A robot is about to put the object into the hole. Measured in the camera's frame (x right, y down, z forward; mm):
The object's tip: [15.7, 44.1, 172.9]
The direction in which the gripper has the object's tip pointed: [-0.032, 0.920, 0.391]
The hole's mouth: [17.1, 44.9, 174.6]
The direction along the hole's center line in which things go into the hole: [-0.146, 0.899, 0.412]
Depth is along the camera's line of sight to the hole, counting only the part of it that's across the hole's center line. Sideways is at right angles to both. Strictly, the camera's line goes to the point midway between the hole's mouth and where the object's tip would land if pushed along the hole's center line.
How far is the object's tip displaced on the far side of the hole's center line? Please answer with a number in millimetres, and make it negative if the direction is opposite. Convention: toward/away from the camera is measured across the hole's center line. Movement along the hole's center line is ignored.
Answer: -2

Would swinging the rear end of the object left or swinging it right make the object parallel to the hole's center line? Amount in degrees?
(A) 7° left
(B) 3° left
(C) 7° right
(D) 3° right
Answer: C

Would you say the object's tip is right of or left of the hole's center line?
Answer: left
